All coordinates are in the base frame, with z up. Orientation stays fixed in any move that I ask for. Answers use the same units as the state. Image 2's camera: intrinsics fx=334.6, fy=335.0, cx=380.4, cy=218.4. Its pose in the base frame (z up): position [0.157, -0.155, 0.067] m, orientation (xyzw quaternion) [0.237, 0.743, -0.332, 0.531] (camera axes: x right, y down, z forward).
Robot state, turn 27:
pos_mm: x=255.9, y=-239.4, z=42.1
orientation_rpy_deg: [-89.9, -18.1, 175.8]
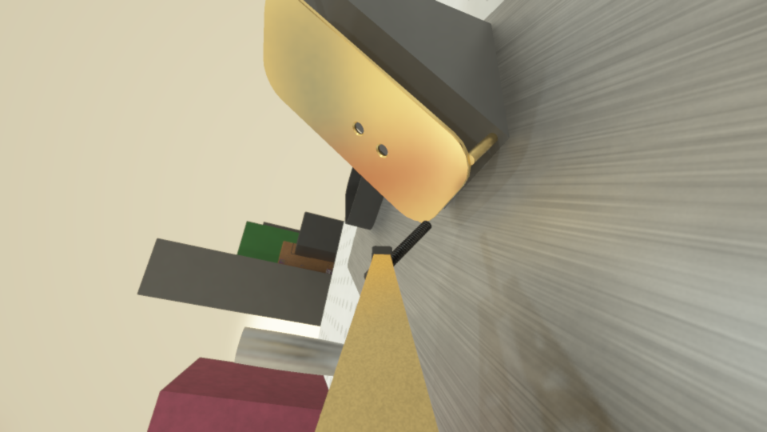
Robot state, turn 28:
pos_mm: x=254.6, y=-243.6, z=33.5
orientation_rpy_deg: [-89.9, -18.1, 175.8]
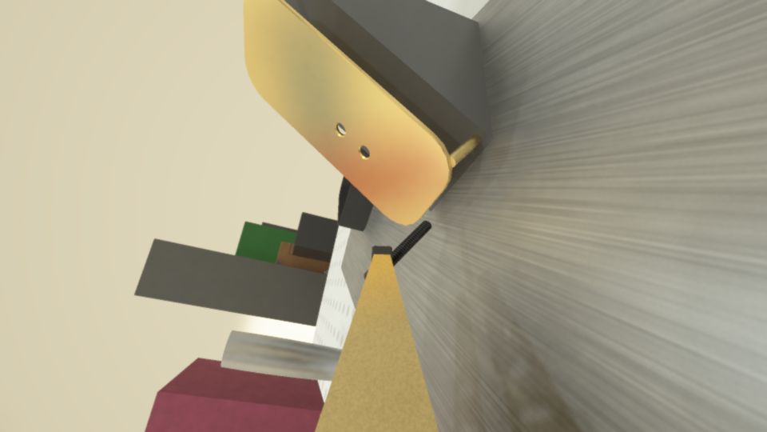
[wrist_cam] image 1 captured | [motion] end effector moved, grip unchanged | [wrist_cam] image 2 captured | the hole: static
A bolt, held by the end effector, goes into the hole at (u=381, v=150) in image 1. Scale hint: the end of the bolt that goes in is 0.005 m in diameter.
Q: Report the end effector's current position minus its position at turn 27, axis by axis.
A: x=-1.3, y=-4.2, z=-8.6
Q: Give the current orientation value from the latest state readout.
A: [-89.9, -18.1, 175.8]
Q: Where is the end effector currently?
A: x=254.6, y=-243.6, z=33.5
